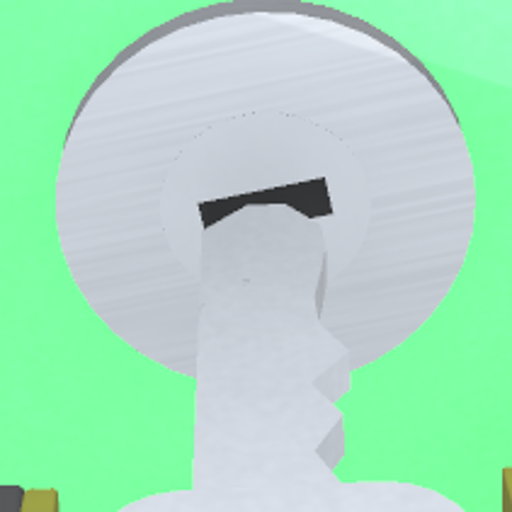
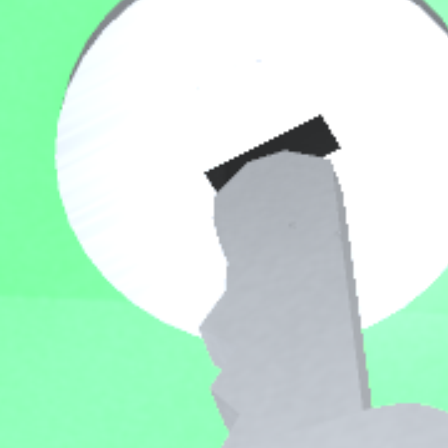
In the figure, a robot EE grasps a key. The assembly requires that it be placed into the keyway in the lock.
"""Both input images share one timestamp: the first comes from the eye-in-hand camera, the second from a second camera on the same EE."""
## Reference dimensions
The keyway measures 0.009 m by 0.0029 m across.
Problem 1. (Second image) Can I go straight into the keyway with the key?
No. Turn the key 10 deg anticlockwise, as seen from its back end. Then guide it straight in.
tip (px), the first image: (266, 221)
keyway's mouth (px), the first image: (265, 208)
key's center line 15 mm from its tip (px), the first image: (273, 356)
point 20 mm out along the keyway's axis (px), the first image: (274, 393)
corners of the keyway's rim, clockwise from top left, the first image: (197, 202), (324, 176), (333, 213), (207, 239)
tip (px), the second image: (272, 172)
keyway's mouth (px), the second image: (272, 160)
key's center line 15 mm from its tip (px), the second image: (278, 307)
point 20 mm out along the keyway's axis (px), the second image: (280, 344)
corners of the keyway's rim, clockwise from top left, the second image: (203, 172), (321, 113), (341, 147), (224, 206)
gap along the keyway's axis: 1.7 mm
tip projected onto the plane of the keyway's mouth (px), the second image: (272, 160)
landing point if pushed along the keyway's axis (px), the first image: (265, 208)
